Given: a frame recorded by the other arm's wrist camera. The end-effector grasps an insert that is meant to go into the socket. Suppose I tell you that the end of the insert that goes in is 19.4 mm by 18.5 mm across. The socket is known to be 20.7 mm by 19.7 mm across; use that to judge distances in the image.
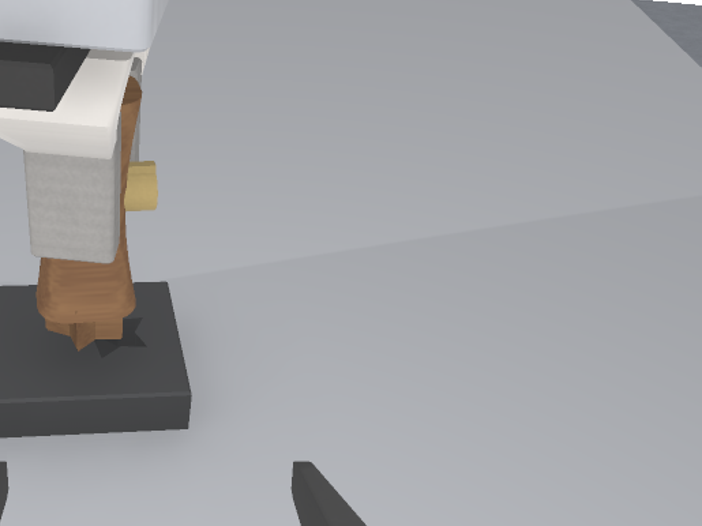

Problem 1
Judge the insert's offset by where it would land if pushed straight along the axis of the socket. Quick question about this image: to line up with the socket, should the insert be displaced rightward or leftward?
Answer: It should be displaced rightward.

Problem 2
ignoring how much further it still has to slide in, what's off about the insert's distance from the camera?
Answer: it's too close

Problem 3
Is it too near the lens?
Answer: Yes

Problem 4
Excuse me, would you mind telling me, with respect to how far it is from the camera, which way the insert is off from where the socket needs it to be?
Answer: Too near the camera

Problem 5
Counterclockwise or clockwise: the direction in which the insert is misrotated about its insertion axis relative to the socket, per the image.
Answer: counterclockwise
